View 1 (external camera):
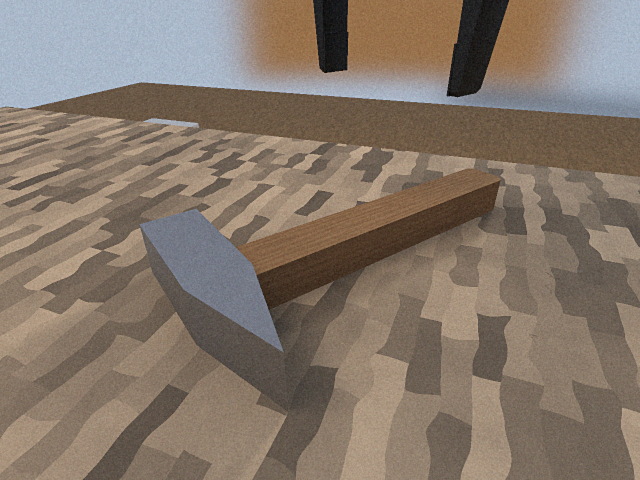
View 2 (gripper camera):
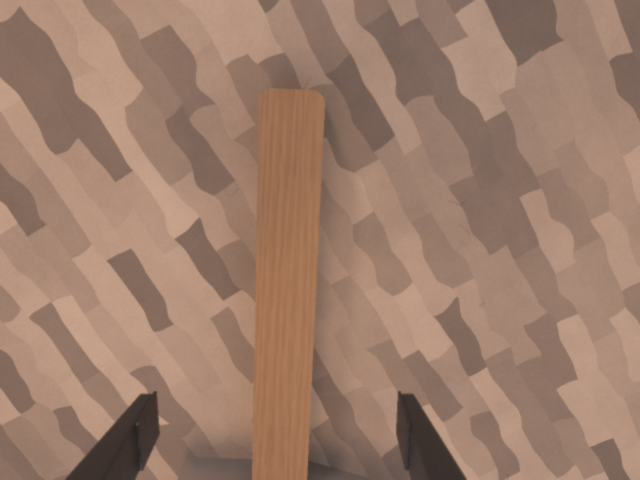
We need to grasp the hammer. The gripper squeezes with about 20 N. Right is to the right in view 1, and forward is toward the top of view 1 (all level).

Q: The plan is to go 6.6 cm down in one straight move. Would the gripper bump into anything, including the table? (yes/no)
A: no
